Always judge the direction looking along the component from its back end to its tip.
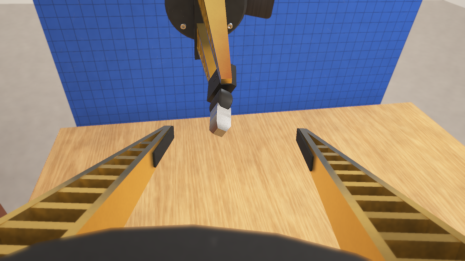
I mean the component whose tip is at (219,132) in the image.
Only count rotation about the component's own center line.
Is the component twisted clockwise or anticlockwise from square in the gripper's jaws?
Anticlockwise

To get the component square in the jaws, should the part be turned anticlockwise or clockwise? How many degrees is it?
26 deg clockwise
